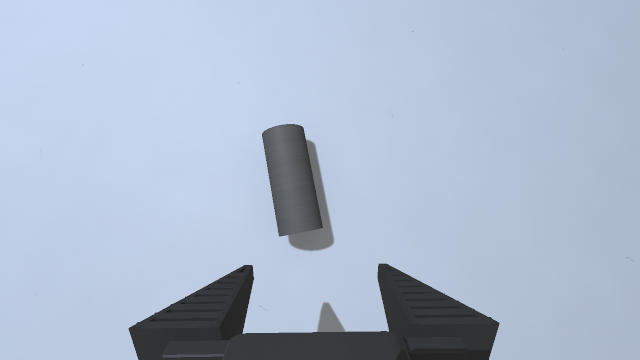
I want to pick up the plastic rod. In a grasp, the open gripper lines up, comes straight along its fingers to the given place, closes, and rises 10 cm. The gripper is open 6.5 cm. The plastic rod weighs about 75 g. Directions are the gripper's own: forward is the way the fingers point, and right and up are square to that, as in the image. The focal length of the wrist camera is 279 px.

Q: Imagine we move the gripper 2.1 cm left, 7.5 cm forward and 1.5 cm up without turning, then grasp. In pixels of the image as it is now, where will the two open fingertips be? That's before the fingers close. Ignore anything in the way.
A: (244, 190) and (331, 189)

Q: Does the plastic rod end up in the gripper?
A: No.

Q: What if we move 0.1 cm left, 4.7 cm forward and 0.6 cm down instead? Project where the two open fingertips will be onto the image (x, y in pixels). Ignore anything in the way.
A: (266, 233) and (360, 232)

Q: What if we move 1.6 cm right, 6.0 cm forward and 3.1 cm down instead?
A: (294, 252) and (379, 251)

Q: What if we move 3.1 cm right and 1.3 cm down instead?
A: (313, 290) and (433, 288)

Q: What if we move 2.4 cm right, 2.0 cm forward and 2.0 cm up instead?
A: (300, 219) and (415, 218)
